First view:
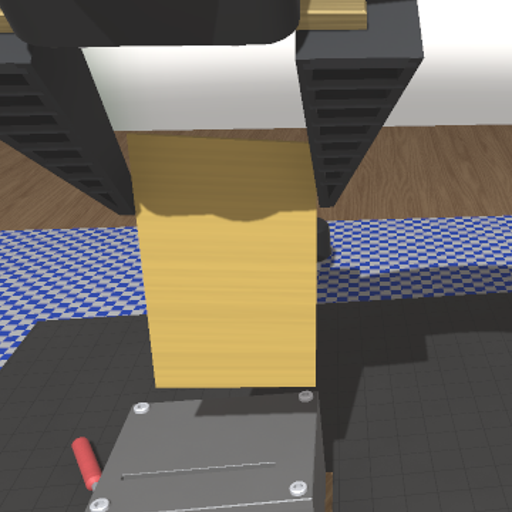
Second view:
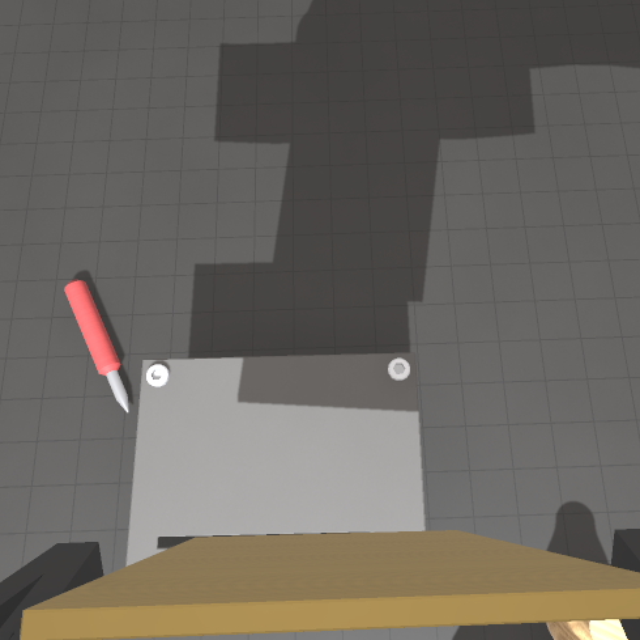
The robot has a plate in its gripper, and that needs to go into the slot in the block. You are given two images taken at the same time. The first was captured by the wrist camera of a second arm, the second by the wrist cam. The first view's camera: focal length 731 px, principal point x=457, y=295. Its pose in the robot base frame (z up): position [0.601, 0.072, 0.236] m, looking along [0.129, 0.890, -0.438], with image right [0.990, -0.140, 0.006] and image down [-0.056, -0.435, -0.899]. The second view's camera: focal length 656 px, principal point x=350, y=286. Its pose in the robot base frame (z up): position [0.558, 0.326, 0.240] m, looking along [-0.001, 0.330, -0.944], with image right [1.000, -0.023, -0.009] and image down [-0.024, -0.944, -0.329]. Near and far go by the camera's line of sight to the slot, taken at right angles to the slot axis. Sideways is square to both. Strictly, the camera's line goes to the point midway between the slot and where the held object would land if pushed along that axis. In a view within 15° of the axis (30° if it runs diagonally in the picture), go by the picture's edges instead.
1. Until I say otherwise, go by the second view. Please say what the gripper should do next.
Swing the plate's back end 5° left, pivoting on its tip. Shift the plate 19.9 mm left and 1.4 mm toward the bottom of the picture. Then guide it straight in.
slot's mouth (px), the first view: x=199, y=470
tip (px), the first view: x=237, y=385
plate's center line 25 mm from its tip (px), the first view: x=234, y=330
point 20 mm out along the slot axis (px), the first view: x=191, y=430
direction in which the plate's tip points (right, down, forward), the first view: [-0.09, 0.89, 0.45]
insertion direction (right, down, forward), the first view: [-0.01, 0.90, 0.44]
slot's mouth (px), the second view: x=263, y=539
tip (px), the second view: x=327, y=539
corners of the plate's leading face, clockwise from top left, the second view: x=196, y=537, x=455, y=530, x=456, y=541, x=195, y=548
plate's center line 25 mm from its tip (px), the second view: x=333, y=547
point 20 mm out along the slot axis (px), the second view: x=253, y=542
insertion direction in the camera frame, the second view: [0.01, 0.33, 0.94]
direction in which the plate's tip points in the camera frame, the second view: [-0.07, 0.30, 0.95]
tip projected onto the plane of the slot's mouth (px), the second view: x=333, y=534
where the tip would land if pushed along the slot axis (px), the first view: x=249, y=465
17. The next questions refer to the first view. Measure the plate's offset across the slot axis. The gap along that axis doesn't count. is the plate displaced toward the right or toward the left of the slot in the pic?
toward the right
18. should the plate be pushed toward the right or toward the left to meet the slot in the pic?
toward the left
